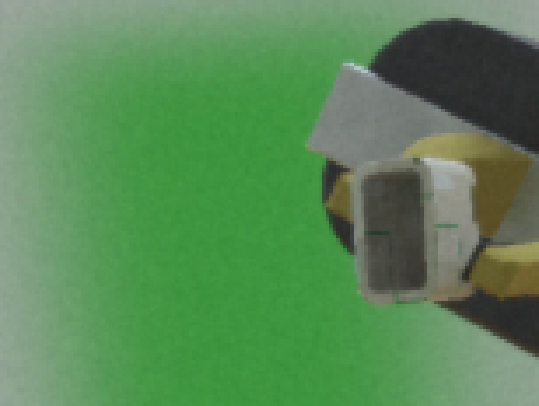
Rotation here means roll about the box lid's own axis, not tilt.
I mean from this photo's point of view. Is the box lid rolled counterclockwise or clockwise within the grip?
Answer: Counterclockwise
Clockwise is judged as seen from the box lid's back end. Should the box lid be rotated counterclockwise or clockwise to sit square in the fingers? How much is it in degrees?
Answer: Counterclockwise, 31°
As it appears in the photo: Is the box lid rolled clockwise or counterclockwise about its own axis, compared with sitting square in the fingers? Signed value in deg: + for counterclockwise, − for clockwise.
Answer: 31
